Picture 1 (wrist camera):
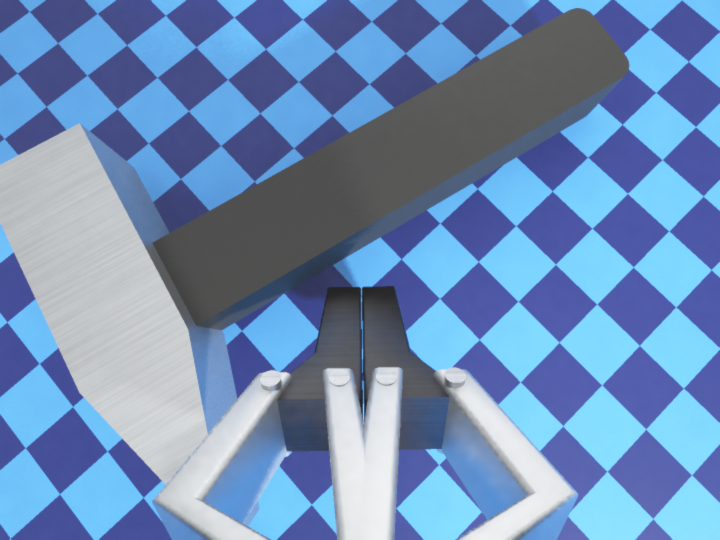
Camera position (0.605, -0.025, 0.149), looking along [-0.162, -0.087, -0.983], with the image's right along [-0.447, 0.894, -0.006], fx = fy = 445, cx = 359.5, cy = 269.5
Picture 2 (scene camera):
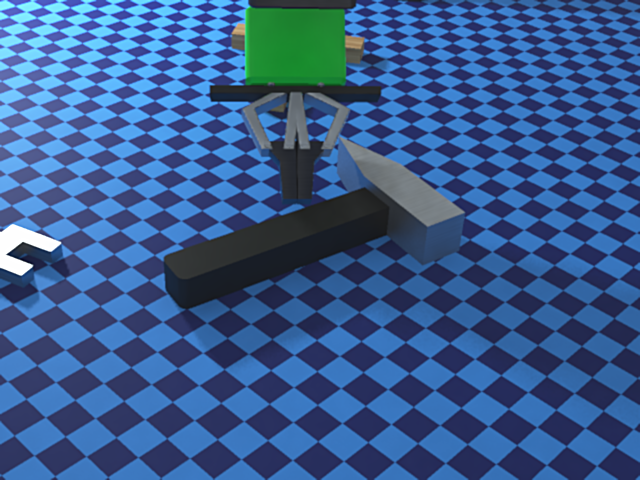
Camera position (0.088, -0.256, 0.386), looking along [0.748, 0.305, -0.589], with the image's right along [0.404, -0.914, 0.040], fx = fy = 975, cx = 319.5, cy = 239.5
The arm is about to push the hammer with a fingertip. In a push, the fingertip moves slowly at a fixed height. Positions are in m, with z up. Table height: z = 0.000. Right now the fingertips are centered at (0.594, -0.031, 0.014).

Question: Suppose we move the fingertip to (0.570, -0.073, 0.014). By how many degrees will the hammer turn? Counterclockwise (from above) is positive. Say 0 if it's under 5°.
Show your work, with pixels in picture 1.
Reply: The push goes from (361, 311) to (277, 186).
In picture 1, it goes mostly up.
The center of mass is at (154, 291).
The push's line passes right of the center of mass.
Pushing up, right of the center of mass, turns it counterclockwise.
Answer: 30

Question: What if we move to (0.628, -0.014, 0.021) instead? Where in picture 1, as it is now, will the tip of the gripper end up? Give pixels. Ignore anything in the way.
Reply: (360, 447)

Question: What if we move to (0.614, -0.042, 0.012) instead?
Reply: (297, 354)
